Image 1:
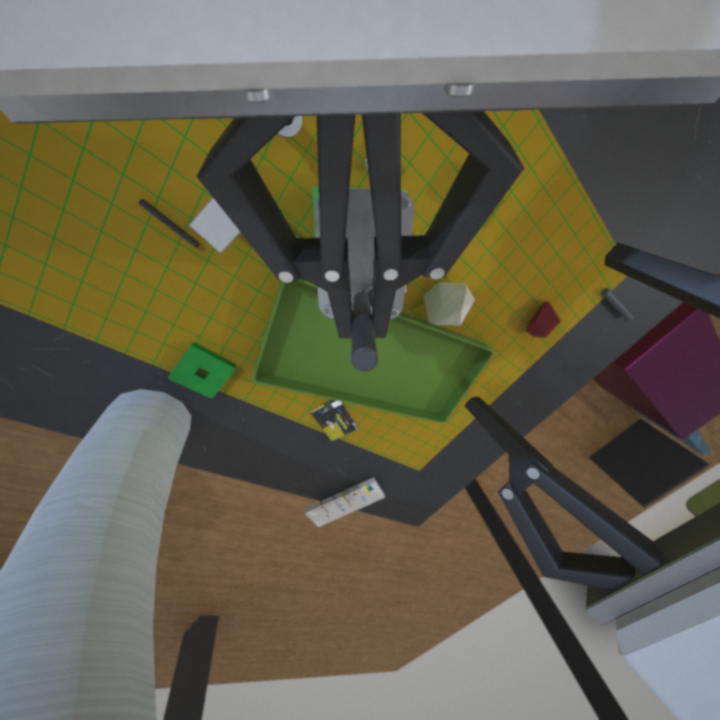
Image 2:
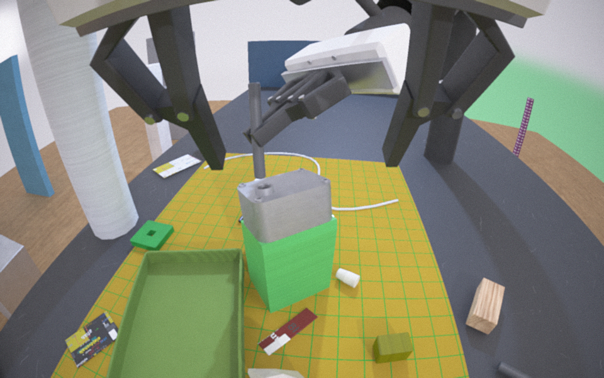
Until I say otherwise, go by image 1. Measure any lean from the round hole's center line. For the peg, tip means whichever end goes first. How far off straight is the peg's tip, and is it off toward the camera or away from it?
3°, away from the camera
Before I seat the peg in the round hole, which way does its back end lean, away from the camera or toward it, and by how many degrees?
Toward the camera, by 3 degrees.
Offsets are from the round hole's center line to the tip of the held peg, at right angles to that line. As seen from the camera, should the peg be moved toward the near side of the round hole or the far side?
far
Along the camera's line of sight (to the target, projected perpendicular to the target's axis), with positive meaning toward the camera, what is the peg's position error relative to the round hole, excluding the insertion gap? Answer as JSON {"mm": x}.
{"mm": 2}
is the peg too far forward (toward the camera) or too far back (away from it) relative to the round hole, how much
too far forward, 2 mm
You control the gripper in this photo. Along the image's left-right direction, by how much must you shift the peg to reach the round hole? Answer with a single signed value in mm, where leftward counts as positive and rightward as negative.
-7 mm
